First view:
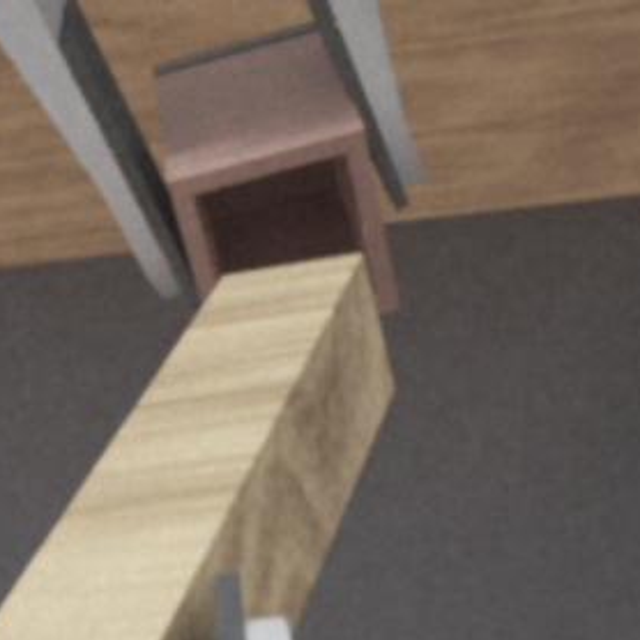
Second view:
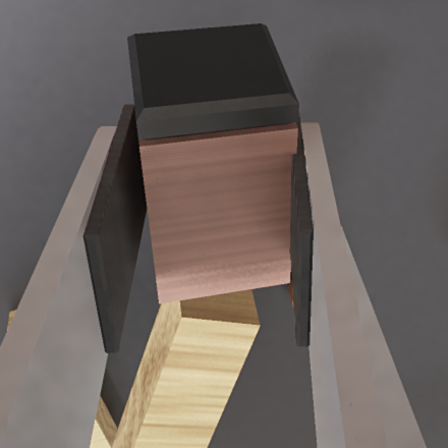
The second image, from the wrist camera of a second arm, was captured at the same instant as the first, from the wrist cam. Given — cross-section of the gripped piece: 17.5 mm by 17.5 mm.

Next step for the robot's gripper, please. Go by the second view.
Swing the gripped piece's back end 19° right and 9° farther from the camera, pivoting on its tip. Twist it 3° clockwise, as seen from its back end. Move the gripped piece 3 mm closer to the camera. Then slide it straight in.
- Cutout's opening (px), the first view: [287, 247]
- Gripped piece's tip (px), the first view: [309, 332]
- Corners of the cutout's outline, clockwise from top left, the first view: [193, 196], [347, 153], [376, 296], [230, 335]
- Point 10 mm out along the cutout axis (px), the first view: [296, 282]
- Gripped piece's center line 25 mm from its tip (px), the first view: [257, 431]
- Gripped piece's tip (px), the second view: [216, 292]
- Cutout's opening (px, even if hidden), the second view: [215, 245]
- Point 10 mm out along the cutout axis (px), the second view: [217, 277]
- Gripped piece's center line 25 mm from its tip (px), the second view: [186, 370]
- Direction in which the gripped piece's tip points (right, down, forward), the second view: [0.34, -0.84, -0.43]
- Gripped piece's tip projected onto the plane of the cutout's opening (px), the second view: [214, 235]
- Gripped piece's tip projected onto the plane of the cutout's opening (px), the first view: [292, 267]
